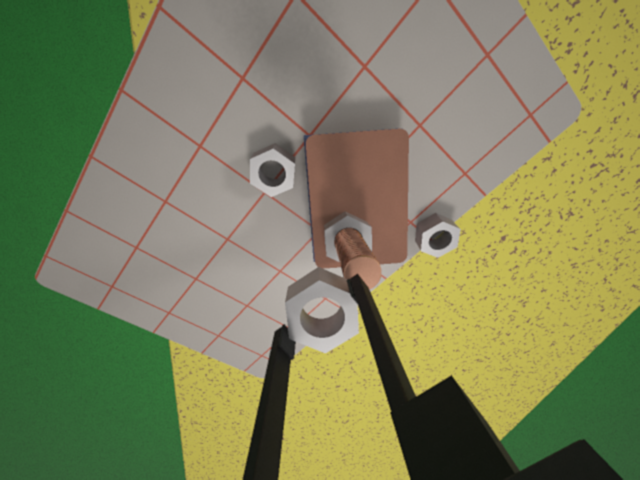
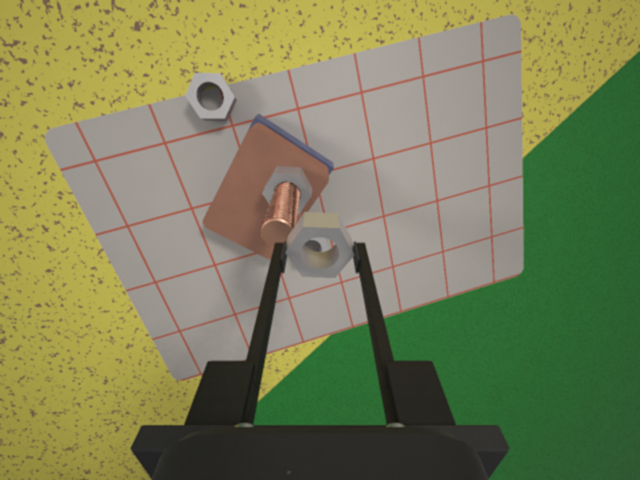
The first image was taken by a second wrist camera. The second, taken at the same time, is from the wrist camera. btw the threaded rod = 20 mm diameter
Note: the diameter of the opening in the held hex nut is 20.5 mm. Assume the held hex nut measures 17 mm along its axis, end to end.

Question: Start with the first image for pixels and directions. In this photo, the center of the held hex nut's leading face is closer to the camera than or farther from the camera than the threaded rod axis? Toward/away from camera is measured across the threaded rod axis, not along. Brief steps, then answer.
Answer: The first image: leading end at (321,300), threaded rod at (362,274)
The second image: leading end at (319,237), threaded rod at (277,234)
Let g be the gap along the axis, d the offset away from the first image's camera, and s the offset to the right in the first image
s ≈ -23.3 mm
In the first image it looks 4.2 mm out along the axis: 0.41 g + 0.89 d + 0.17 s = 4.2
In the second image it looks -4.0 mm out along the axis: 0.52 g - 0.84 d - 0.12 s = -4.0
Solving: g = 1.0 mm, d = 8.7 mm
Final answer: Farther
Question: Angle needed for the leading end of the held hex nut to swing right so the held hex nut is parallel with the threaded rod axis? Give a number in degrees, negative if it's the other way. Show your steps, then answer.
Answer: Leading end at (321,300)
10 mm back along its center line: (322,310)
If it were straight, that would be at (322,310)
The difference has a component of 0.0 px right
At about 2.1 px/mm, that's 0.0 / 2.1 = 0.0 mm
Its rear end leans asin(0.0 / 10) = 0° that way
Final answer: 0
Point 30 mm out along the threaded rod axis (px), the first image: (375,302)
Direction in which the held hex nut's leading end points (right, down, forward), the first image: [-0.03, -0.27, 0.96]
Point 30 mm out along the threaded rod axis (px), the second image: (269,264)
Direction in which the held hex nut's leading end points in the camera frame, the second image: [0.00, -0.52, 0.85]
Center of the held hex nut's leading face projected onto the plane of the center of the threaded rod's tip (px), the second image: (319,236)
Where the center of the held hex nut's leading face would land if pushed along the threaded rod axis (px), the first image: (321,299)
